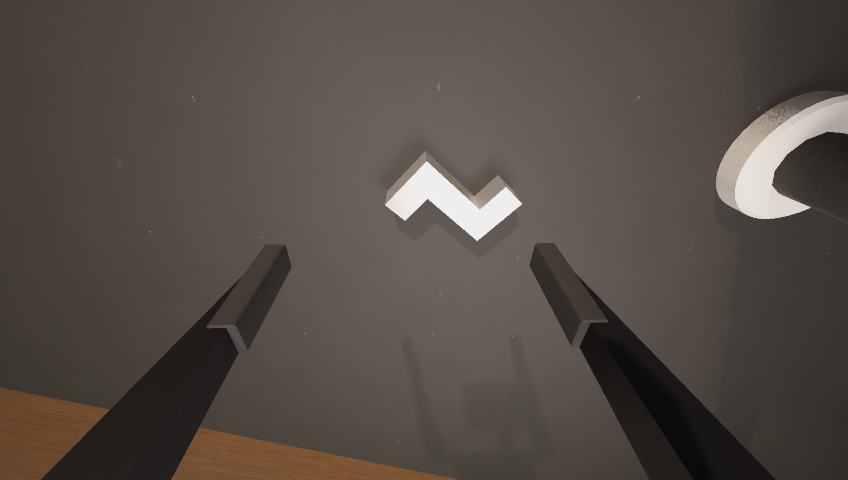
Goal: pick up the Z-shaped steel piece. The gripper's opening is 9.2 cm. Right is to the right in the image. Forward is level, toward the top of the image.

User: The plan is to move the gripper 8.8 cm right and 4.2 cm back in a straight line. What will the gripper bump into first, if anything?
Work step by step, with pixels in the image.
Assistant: Path of the gripper's tip: (412, 255) to (604, 324)
Height above the table: 12.5 cm to 12.5 cm
Nothing is in the way.
Answer: Nothing
